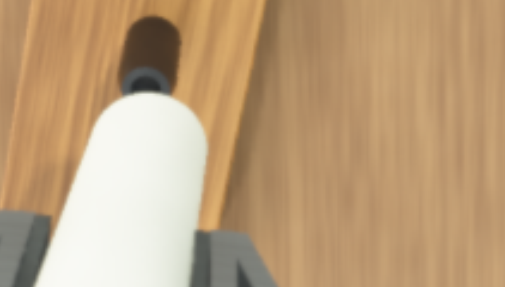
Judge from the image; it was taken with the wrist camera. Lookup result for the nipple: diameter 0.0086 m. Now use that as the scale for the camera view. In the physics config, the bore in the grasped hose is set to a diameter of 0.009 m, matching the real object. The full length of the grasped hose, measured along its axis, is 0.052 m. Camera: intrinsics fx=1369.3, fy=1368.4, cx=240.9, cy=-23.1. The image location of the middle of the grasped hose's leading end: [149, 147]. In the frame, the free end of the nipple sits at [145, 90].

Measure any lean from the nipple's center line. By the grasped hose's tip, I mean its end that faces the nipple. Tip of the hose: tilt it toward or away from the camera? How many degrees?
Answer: Toward, 2.6°
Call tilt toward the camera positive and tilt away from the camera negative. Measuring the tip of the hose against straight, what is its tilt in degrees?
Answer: -2.6°
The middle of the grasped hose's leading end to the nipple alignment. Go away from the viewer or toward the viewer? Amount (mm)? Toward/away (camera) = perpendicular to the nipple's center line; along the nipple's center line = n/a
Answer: 2 mm away
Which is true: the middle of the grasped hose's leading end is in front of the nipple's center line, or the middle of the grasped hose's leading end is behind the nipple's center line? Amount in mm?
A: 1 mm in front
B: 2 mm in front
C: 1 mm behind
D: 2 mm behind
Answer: B
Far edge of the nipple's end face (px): [142, 112]
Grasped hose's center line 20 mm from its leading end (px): [132, 214]
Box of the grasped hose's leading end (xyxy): [91, 92, 206, 201]
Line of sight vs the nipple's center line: 21.6 deg
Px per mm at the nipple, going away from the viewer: 6.7
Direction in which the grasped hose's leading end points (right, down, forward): [0.02, -0.24, 0.97]
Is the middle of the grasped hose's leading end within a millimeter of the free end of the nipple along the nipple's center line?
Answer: No
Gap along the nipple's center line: 25 mm
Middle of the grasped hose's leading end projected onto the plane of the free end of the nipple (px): [159, 75]
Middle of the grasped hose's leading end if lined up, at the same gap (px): [133, 164]
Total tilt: 3.4 deg
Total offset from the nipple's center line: 3 mm
